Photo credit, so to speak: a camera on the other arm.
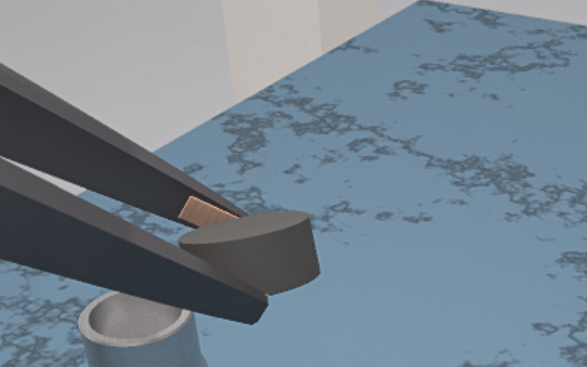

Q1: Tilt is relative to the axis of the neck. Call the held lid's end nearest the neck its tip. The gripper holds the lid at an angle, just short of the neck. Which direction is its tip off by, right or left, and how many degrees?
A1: Right, 4 degrees
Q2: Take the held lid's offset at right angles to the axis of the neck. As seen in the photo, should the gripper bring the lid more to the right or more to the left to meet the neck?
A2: It should bring it more to the left.
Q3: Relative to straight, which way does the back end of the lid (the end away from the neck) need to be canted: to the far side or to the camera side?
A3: Camera side
